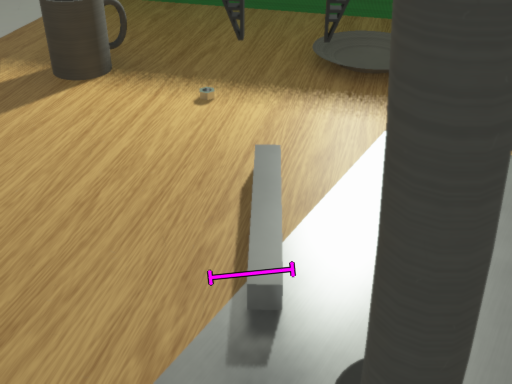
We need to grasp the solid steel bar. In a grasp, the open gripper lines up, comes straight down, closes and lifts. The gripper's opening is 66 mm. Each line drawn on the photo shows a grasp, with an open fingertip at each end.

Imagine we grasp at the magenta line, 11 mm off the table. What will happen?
It swings in the fingers, since they grip too far from its center of mass.

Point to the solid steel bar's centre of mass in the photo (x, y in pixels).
[266, 214]
